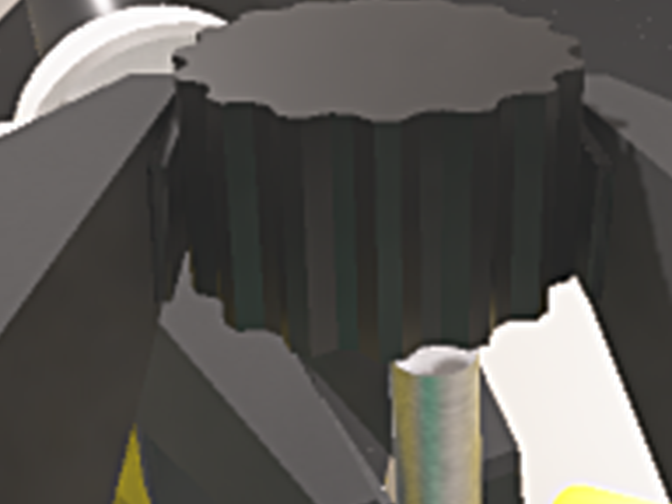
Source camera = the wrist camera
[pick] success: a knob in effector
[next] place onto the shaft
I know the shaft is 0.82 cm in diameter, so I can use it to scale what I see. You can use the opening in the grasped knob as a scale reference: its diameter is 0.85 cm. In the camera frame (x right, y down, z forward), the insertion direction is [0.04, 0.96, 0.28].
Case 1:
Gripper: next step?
Move the knob 4.3 mm to the right and 4.5 mm away from the viewer. Then push it straight on.

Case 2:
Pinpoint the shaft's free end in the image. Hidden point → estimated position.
[433, 347]

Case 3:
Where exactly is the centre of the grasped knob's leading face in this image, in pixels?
[380, 243]

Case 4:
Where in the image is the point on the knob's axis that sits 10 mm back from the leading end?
[378, 130]

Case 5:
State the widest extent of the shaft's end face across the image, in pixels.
90 px

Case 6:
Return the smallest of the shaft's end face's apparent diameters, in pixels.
55 px

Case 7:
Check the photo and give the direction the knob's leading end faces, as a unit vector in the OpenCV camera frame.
[0.02, 0.96, 0.28]

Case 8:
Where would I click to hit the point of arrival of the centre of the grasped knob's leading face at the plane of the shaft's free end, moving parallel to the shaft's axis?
[386, 381]
